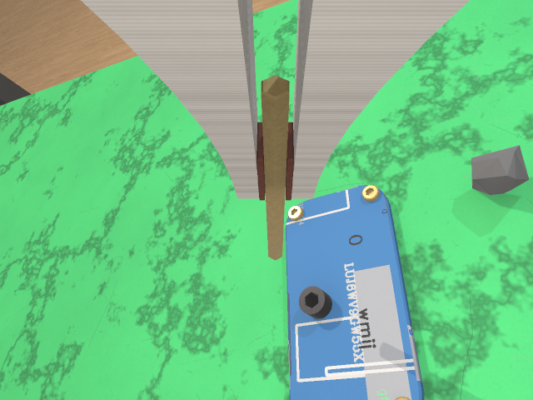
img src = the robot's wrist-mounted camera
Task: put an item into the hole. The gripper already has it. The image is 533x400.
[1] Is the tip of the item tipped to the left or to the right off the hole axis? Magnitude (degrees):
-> Left, 28°

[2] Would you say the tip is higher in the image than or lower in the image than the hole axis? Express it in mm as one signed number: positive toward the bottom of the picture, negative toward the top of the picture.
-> -6.0

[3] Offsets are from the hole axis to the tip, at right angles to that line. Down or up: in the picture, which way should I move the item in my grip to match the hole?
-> down

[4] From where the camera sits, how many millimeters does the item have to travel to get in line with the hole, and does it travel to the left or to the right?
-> 1.6 mm, to the left

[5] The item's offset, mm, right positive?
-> 1.6 mm
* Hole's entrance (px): [311, 300]
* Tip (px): [275, 253]
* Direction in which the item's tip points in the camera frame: [0.00, 0.47, 0.88]
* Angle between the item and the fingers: 0°
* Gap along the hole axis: 29.0 mm
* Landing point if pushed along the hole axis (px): [315, 282]
